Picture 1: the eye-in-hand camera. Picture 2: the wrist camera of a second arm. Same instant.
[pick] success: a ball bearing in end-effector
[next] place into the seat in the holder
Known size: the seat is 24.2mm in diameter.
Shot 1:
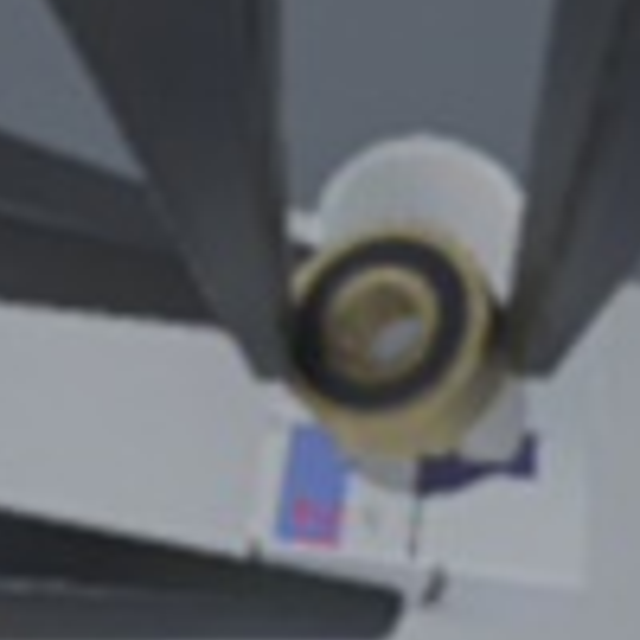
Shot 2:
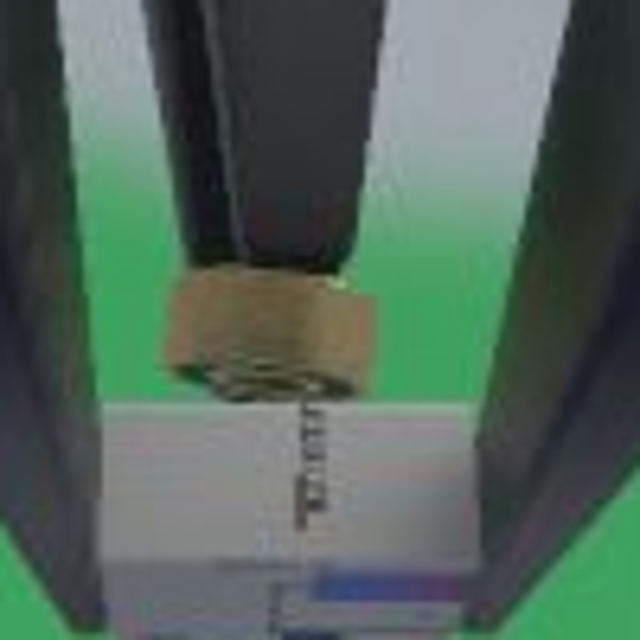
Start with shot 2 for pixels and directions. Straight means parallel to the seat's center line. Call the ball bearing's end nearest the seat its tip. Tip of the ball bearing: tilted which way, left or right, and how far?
8° to the left
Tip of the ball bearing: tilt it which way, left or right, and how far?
8° to the right
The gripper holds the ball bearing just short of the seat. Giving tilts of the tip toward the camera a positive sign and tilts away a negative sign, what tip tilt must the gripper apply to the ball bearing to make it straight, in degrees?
+21°
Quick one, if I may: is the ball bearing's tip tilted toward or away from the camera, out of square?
Away
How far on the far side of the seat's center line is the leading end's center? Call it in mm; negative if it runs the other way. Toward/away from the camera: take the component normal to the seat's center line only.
-2.2
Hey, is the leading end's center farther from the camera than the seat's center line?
No
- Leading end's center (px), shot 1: (407, 356)
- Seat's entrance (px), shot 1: (422, 401)
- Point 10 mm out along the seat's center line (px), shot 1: (427, 360)
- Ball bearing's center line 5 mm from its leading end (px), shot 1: (391, 338)
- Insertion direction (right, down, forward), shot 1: [0.03, 0.43, 0.90]
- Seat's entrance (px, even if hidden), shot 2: (262, 481)
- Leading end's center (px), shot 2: (265, 381)
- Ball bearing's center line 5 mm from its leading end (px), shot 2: (270, 336)
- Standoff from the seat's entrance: 11.0 mm
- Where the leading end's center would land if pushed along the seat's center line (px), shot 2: (266, 471)
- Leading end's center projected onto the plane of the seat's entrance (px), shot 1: (403, 402)
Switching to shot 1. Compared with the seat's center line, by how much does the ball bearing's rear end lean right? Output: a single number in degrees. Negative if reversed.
-21
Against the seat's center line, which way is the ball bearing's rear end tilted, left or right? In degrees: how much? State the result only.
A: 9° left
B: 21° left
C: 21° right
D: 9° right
B
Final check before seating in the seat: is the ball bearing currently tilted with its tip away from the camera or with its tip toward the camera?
It is tilted with its tip 7° away from the camera.
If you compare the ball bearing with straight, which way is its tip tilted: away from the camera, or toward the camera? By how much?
Away from the camera, 7 degrees
